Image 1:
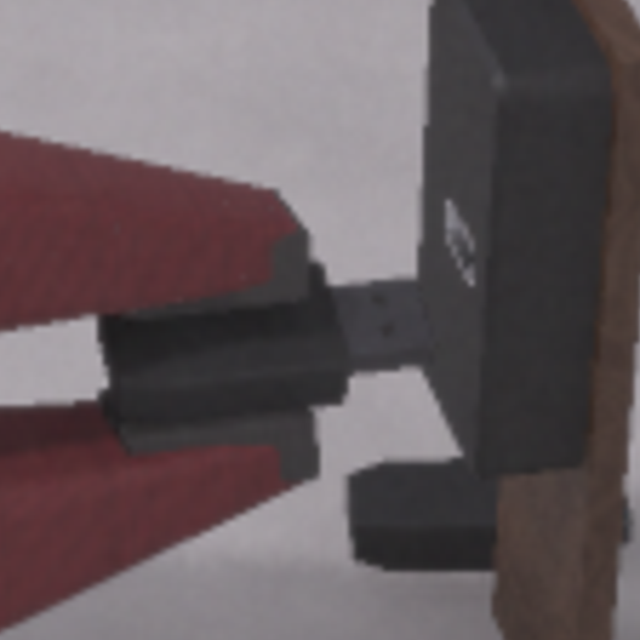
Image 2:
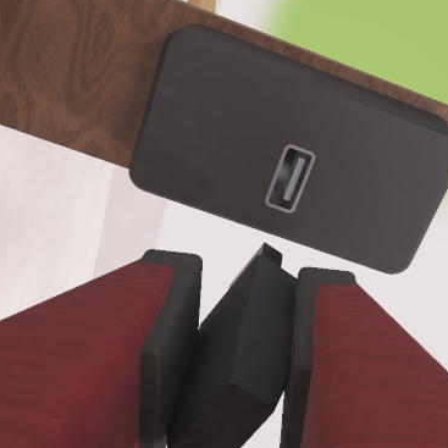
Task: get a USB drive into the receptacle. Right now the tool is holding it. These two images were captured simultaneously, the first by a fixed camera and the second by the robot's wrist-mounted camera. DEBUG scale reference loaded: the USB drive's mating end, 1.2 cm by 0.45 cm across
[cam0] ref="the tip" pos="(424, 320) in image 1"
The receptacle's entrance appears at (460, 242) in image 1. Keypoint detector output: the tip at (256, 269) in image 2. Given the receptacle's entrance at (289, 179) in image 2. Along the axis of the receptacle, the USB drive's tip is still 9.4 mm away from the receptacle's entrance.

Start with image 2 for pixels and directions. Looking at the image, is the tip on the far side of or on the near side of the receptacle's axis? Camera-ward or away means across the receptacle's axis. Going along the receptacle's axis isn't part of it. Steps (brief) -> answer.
Image 2: tip at (256, 269), receptacle at (289, 179)
Image 1: tip at (424, 320), receptacle at (460, 242)
Let g be the gap along the axis, d the offset away from image 2's camera, and s the offset to the right in image 2
s ≈ -3.5 mm
In image 2 it looks 18.4 mm out along the axis: 0.33 g + 0.94 d + 0.05 s = 18.4
In image 1 it looks 5.7 mm out along the axis: 0.97 g - 0.23 d - 0.1 s = 5.7
Solving: g = 9.4 mm, d = 16.5 mm
=> far side

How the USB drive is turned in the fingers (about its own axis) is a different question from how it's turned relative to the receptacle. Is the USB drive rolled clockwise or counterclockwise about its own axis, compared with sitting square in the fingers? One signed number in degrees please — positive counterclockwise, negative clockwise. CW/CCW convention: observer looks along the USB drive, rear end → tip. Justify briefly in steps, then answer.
Across its tip, its midline runs from (246, 263) to (265, 275)
Square in the fingers, that would run from (244, 268) to (267, 271)
So it's rolled about 31° clockwise
=> -31

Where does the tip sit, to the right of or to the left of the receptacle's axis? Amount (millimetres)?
left, 3.5 mm

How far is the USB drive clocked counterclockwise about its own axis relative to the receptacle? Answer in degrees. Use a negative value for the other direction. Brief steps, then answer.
Across its tip, its midline runs from (246, 263) to (265, 275)
Matched to the receptacle, that would run from (245, 266) to (267, 273)
So it's rolled about 17° clockwise
=> -17

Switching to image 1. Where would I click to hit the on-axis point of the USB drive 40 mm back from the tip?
(123, 357)

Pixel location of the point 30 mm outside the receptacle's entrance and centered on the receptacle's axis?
(240, 268)

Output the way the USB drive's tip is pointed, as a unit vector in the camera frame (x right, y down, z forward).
[0.98, -0.14, 0.13]

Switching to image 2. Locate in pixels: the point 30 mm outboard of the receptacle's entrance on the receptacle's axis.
(281, 245)

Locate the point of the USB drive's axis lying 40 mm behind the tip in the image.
(222, 420)

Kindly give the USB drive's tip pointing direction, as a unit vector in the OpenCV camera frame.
[-0.01, -0.33, 0.95]

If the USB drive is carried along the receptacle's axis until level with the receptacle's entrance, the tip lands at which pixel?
(260, 248)

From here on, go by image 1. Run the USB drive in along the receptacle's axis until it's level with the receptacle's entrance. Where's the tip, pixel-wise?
(494, 312)

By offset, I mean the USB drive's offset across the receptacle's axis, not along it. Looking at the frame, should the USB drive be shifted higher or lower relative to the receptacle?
Higher

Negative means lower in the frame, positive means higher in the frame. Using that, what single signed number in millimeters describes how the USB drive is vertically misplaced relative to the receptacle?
-9.6 mm

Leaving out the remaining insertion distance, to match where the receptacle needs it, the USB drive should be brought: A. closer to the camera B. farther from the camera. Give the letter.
B

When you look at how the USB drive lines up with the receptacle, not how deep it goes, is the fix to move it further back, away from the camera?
Yes
